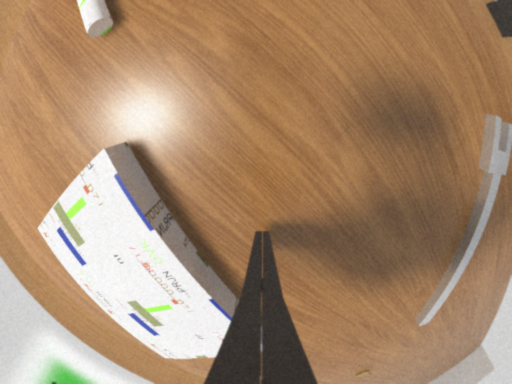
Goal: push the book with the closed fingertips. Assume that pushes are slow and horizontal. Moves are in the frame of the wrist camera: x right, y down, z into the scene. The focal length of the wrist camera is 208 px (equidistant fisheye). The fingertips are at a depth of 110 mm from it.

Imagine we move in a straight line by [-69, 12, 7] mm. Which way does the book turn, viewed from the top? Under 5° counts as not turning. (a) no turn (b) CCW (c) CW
b

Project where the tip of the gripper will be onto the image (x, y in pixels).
[152, 253]

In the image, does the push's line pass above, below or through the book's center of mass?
Above it
